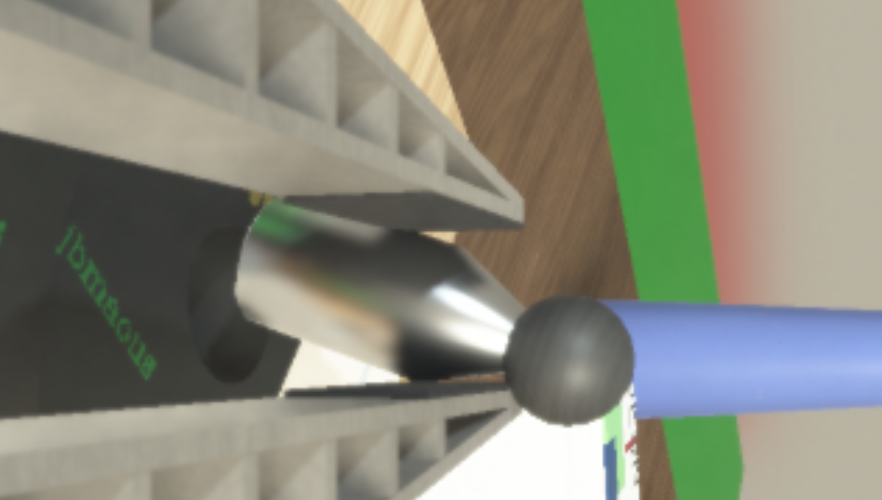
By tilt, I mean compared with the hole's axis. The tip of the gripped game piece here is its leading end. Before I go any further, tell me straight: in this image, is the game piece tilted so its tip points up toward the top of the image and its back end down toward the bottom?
Yes

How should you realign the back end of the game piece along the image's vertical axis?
Tilt it up

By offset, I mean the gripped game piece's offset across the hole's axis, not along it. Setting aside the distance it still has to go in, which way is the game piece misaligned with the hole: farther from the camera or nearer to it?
Nearer

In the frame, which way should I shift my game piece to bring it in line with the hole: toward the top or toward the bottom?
bottom
